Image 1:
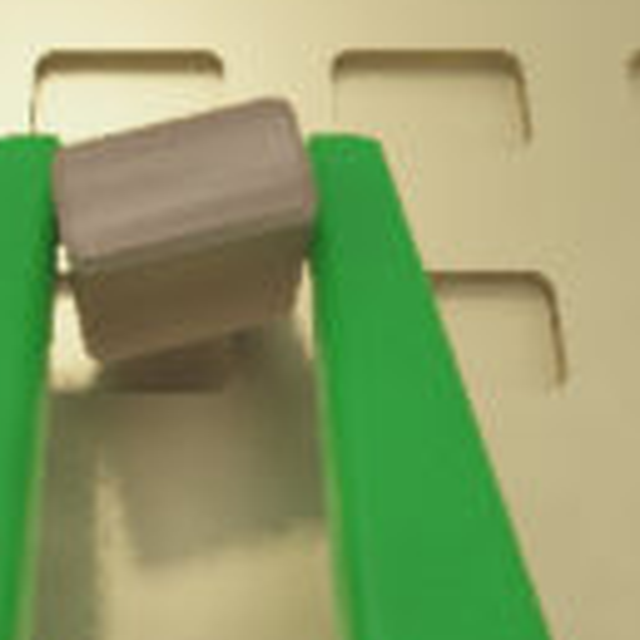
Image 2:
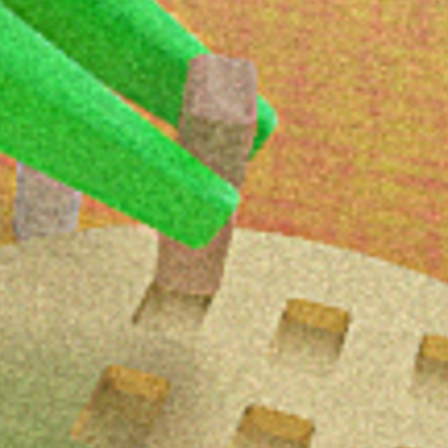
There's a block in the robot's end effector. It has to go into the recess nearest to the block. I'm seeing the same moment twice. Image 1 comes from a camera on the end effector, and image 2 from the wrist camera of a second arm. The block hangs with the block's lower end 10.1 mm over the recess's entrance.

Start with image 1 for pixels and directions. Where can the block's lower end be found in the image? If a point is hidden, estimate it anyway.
(183, 284)

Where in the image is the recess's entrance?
(123, 330)

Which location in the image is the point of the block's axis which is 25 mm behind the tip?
(183, 187)

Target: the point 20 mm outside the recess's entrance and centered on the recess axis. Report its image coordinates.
(116, 265)

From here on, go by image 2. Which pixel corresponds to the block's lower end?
(187, 260)

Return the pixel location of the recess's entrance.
(176, 300)

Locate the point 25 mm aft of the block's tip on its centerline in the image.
(221, 97)

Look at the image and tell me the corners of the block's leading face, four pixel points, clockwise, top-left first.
(164, 227), (213, 234), (212, 296), (160, 288)

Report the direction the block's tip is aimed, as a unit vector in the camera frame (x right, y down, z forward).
[-0.06, 0.80, 0.60]

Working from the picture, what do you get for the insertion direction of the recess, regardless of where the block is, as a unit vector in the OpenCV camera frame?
[-0.06, 0.80, 0.60]

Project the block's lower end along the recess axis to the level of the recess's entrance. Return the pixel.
(175, 320)

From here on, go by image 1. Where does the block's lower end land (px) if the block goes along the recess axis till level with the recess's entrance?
(183, 315)

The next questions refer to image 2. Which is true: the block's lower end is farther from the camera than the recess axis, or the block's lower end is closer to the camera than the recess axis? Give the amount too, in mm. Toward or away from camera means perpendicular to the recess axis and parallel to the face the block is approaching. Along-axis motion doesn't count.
closer, 5 mm

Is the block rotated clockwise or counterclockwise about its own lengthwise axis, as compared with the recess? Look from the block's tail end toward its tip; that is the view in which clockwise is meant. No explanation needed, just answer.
counterclockwise

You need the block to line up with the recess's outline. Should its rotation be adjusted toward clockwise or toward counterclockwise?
It should be adjusted toward clockwise.

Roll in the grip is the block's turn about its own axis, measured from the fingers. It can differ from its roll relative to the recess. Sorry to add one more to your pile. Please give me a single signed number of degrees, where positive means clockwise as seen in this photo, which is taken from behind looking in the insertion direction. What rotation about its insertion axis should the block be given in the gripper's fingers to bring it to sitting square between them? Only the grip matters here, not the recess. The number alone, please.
13

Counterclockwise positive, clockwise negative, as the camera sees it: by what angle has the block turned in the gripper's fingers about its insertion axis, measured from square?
13°
